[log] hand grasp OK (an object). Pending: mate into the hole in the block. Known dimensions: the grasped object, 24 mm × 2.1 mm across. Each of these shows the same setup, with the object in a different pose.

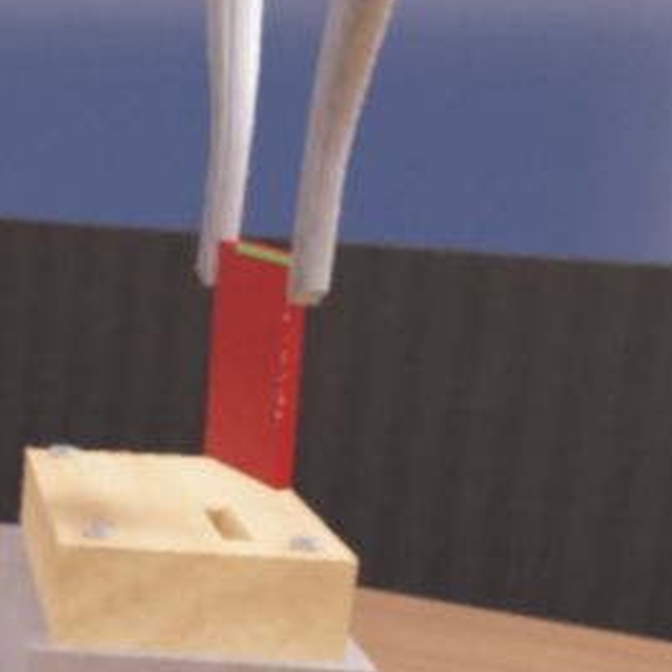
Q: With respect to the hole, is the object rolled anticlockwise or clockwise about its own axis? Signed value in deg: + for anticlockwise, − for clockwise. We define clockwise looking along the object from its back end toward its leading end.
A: 15
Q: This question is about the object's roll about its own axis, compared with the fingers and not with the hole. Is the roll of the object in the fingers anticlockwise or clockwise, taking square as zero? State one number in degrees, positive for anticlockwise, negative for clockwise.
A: -1
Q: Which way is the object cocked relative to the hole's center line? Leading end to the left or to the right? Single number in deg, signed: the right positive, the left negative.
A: 2

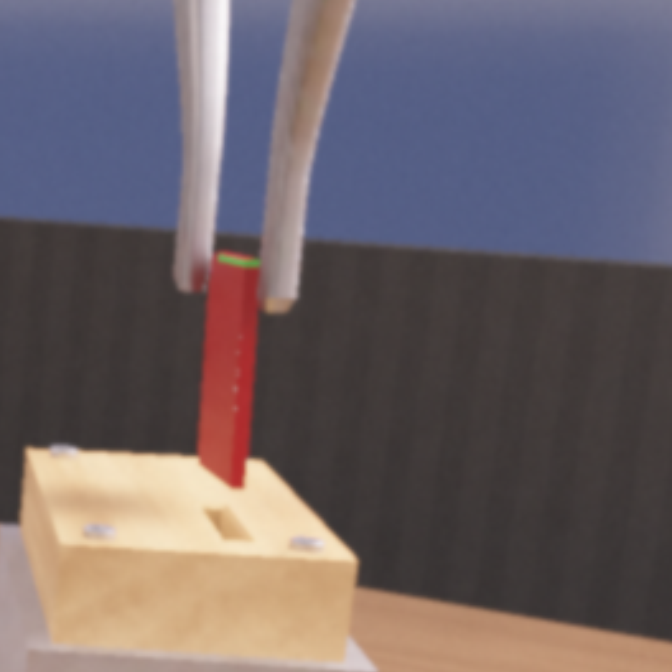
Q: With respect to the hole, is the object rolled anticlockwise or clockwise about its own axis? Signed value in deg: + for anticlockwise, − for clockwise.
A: 2
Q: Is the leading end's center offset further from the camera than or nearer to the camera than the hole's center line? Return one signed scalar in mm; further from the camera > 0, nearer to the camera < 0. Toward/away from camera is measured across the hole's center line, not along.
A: 6.5
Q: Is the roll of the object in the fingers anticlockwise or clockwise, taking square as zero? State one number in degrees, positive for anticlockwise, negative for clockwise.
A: -13
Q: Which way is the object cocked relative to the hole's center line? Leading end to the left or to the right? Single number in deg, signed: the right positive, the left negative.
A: 2

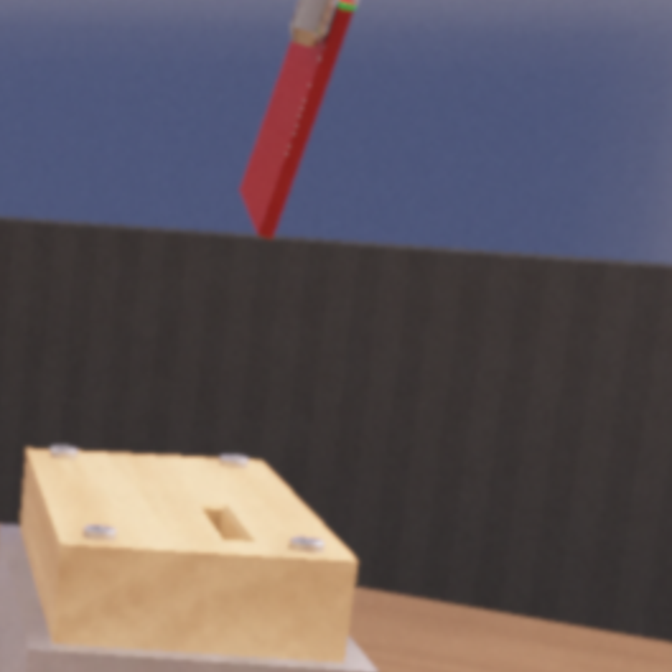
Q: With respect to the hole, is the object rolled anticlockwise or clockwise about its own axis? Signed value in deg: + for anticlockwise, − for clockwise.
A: -1
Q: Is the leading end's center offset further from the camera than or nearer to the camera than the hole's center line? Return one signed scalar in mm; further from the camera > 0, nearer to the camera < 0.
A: 4.9
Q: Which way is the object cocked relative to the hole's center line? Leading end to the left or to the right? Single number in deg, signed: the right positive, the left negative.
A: -13
